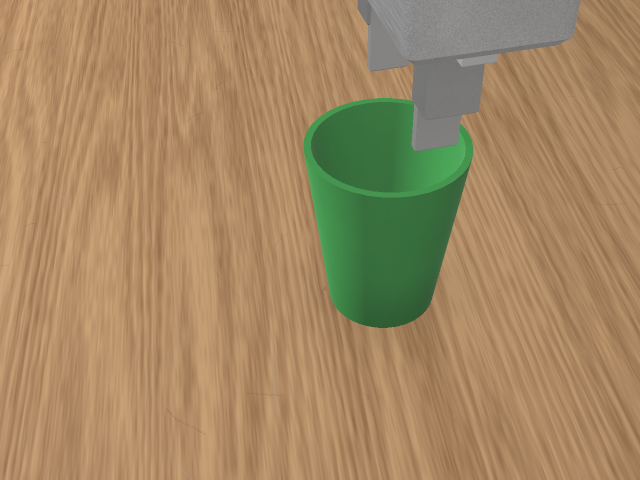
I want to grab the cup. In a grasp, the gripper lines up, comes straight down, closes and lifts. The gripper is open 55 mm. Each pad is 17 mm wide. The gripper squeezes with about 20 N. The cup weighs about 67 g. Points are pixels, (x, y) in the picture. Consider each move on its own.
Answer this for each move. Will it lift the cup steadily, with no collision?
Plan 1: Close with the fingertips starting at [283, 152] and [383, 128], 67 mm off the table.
No.
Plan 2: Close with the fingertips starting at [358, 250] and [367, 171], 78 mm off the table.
Yes.
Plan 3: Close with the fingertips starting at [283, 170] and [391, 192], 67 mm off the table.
Yes.
